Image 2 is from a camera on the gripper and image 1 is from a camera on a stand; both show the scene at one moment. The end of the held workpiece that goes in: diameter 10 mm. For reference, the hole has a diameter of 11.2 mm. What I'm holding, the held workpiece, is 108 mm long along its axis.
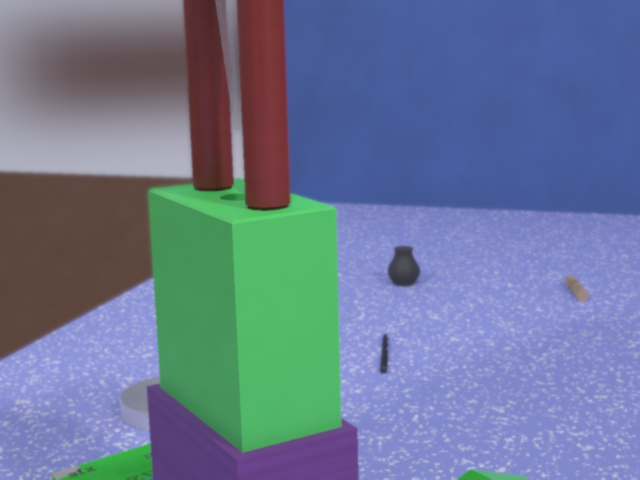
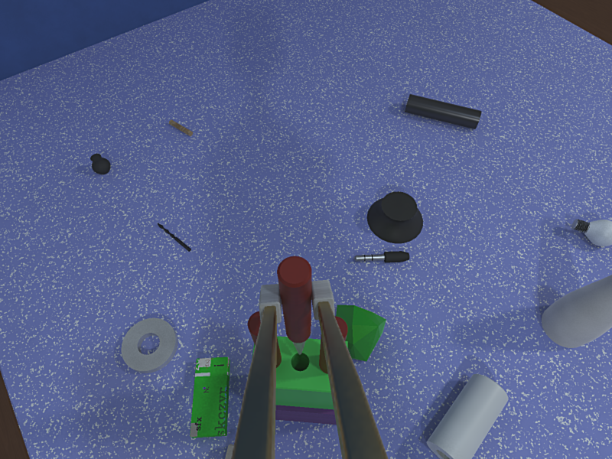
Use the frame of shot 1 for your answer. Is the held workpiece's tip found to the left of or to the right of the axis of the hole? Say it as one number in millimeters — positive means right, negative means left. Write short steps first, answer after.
Tip at [237, 129], hole at [239, 196]
Gap along the axis ≈ 19.3 mm
Pushed straight in, it lands at [240, 196]
Its miss has a component of 1.2 px right
Scale that way ≈ 3.52 px/mm
Offset = 1.2 / 3.52 = 0.3 mm
Final answer: 0.3
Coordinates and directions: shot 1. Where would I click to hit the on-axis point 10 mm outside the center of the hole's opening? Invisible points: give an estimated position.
[237, 162]
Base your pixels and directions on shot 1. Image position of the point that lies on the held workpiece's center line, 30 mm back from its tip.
[233, 20]
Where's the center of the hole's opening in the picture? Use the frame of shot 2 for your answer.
[300, 361]
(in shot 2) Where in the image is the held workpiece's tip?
[300, 352]
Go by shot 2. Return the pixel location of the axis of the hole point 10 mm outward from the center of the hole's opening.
[299, 357]
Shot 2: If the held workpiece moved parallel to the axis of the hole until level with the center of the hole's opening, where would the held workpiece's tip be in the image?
[300, 361]
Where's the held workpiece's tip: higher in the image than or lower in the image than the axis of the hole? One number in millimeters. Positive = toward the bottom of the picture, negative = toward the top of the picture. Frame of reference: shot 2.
-0.3
